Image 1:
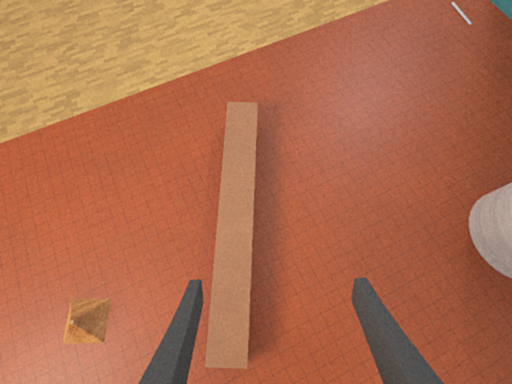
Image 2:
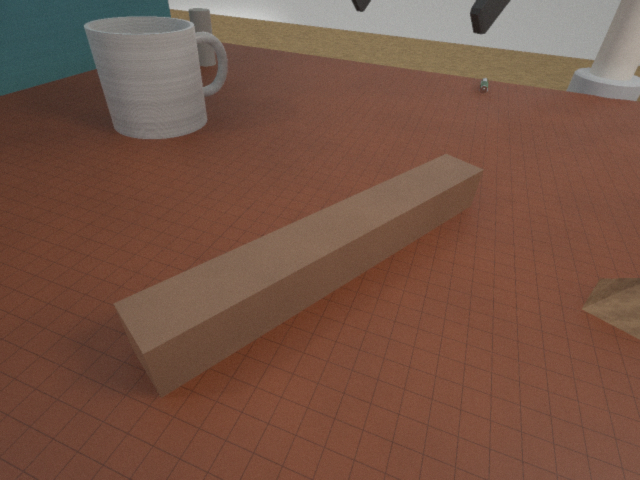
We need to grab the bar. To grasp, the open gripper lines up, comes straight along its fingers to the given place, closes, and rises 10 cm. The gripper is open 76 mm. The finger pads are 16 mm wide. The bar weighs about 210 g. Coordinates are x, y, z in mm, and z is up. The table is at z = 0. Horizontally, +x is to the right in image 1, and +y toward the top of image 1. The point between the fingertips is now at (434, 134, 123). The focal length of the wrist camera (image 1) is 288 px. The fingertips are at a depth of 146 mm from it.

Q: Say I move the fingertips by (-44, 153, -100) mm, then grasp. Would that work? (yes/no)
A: yes

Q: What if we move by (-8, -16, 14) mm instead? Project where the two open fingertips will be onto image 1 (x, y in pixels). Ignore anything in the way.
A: (177, 327) and (349, 325)

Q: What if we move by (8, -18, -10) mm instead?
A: (219, 326) and (366, 325)
